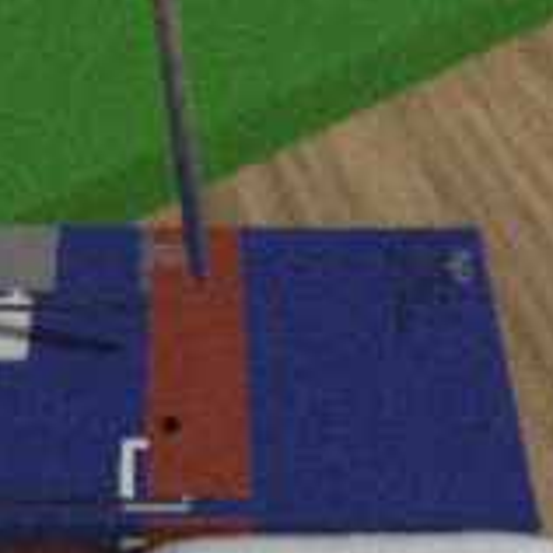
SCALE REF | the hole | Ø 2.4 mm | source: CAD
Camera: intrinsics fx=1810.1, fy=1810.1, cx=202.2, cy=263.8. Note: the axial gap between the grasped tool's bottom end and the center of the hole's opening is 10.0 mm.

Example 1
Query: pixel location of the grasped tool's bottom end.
(202, 290)

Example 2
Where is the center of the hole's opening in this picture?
(168, 424)

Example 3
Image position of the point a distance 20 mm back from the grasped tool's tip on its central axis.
(180, 120)

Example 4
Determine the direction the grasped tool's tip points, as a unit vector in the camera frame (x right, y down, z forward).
[0.10, 0.75, 0.66]

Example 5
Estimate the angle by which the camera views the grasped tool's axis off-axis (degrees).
48°

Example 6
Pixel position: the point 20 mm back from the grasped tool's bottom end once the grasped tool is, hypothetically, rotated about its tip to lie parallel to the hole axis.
(205, 114)

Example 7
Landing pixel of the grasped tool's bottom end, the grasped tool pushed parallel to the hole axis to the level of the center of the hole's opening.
(201, 368)

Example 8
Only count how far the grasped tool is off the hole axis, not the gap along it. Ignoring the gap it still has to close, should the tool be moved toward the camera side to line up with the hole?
Yes

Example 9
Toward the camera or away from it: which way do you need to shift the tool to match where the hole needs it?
Toward

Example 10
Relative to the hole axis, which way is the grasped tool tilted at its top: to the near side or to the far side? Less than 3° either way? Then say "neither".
neither

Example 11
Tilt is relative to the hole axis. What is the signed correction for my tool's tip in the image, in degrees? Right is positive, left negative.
-6°

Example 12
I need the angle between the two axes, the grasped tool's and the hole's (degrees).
7°
